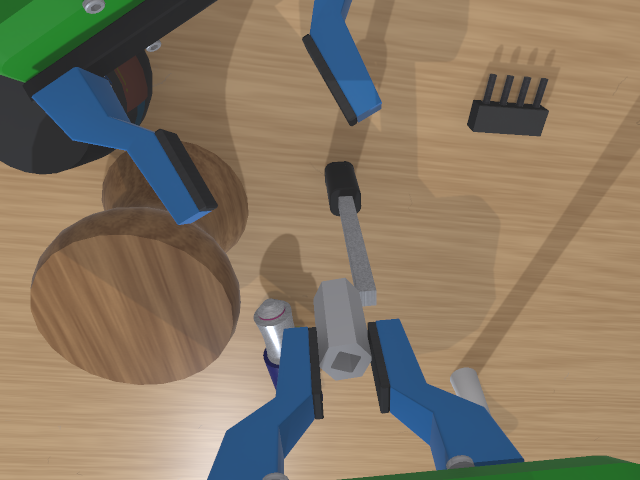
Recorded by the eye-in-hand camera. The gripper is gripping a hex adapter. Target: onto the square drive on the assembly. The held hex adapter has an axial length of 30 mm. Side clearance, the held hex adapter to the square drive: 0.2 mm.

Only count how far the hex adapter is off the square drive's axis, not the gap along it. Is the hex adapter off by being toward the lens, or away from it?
Toward the lens, 4.0 mm.

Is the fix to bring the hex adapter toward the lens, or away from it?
Away from the lens, 4.0 mm.

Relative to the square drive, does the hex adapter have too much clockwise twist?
Yes.

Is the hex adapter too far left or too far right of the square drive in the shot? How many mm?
Left, 9.8 mm
